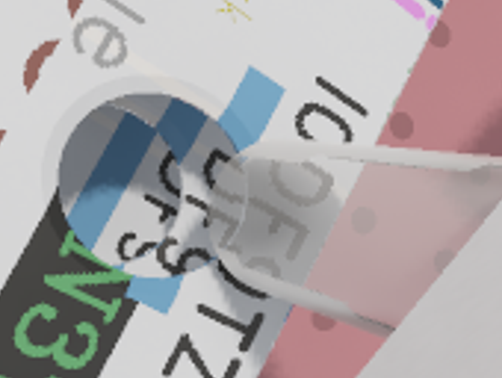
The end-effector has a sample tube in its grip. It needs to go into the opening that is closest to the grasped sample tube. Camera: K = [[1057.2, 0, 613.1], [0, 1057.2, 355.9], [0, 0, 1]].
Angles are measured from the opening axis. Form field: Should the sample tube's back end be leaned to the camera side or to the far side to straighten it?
The back end should be leaned 2° to the far side.

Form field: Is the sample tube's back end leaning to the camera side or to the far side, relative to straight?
The back end leans 2° to the camera side.

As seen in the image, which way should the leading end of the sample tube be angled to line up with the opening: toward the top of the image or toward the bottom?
bottom

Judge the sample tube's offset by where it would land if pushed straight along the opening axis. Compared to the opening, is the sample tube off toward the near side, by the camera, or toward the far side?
Toward the far side, 13 mm.

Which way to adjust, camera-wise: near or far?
Near.

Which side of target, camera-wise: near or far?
Far.

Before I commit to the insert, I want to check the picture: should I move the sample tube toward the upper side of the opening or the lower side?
Move it toward the upper side in the picture.
